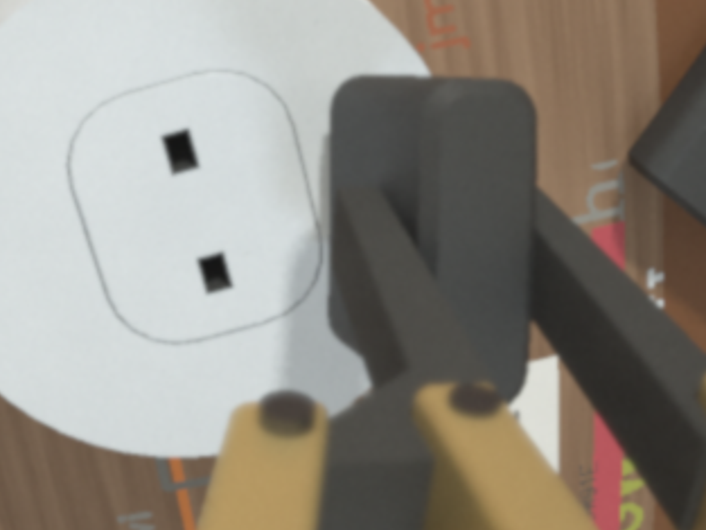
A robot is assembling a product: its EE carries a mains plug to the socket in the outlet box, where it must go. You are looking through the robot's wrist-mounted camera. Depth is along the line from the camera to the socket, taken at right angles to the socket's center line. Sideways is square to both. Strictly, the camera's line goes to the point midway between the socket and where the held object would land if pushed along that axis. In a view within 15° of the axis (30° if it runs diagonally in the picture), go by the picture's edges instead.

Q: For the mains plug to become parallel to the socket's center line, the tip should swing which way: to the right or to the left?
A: right
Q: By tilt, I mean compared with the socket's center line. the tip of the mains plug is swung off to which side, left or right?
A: left
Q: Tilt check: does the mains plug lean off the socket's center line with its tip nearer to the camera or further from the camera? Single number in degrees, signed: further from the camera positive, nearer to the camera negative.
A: 13
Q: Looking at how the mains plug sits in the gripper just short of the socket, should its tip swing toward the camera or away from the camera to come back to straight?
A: Its tip should swing 13° toward the camera.
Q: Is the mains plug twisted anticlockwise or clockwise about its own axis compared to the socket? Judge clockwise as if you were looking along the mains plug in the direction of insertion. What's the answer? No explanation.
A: clockwise
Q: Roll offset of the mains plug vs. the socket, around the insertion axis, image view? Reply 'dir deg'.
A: cw 17
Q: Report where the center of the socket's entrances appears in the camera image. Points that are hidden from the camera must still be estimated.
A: (198, 213)
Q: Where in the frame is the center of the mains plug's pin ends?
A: (340, 197)
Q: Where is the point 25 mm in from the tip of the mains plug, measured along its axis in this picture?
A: (395, 218)
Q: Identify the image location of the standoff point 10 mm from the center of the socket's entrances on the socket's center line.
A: (204, 239)
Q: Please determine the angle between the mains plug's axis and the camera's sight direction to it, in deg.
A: 18 degrees
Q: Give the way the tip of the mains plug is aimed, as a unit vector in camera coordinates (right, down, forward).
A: [-0.08, -0.07, 0.99]
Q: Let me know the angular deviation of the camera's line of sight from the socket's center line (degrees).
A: 24 degrees
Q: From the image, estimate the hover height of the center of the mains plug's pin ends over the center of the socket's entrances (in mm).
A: 6.8 mm
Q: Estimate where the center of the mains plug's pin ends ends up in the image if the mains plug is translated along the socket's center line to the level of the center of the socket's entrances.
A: (332, 181)
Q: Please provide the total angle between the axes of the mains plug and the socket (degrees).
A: 16 degrees
